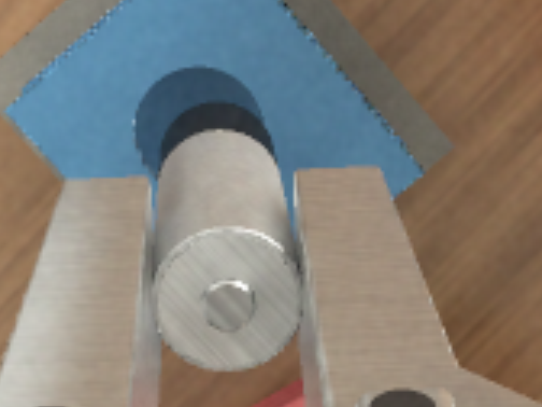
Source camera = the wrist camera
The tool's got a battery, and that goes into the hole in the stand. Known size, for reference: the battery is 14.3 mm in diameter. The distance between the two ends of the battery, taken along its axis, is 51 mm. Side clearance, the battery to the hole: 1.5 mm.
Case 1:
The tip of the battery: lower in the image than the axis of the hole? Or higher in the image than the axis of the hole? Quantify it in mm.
lower, 1.1 mm
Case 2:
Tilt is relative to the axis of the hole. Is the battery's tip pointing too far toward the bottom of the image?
No
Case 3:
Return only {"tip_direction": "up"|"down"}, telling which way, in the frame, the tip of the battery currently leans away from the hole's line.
{"tip_direction": "up"}
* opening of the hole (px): x=198, y=131
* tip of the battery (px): x=217, y=156
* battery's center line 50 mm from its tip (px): x=228, y=302
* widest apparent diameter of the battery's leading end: 115 px
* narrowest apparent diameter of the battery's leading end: 110 px
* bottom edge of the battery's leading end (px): x=217, y=211
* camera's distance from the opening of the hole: 19.5 cm
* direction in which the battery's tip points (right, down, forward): [-0.06, -0.29, 0.96]
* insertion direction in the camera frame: [-0.05, -0.22, 0.98]
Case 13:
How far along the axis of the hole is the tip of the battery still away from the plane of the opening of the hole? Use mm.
Can't tell exactly when looking along the axis: roughly 0 to 17 mm. A look from the side would settle it.
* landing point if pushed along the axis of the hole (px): x=216, y=139
